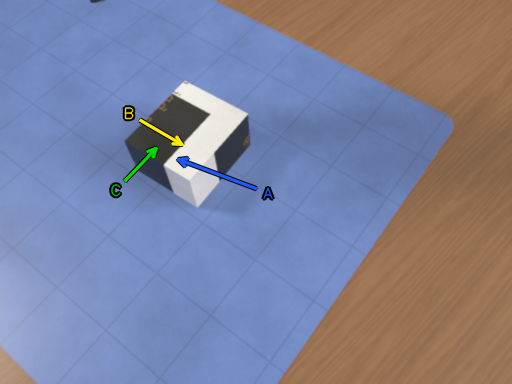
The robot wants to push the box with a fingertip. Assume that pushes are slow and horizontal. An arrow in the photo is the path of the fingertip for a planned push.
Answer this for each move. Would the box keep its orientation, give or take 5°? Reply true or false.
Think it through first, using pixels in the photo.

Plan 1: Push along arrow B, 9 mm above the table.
Center of mass: (190, 143)
Path: (140, 120) to (181, 144)
The line of the push goes through the center of mass.
That leaves almost no lever to turn it.
Answer: true
